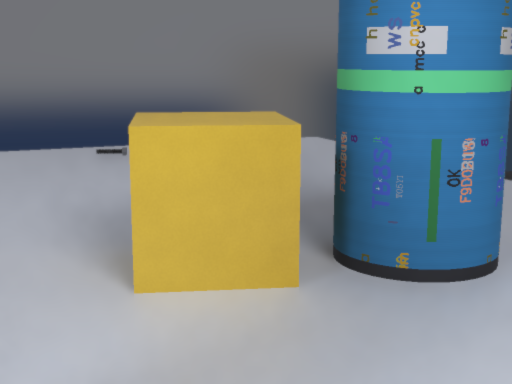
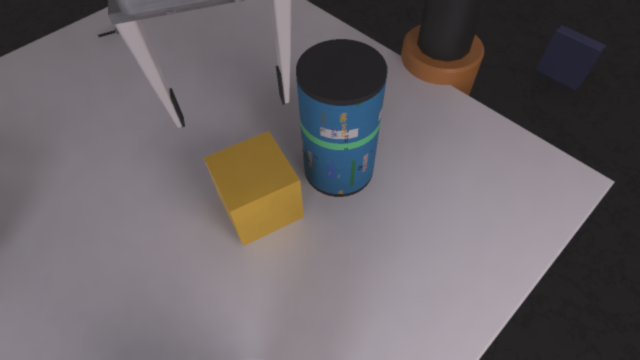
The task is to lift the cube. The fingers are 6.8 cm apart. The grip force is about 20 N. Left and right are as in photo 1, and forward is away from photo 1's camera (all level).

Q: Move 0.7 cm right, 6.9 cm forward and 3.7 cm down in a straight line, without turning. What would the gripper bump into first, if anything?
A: Nothing
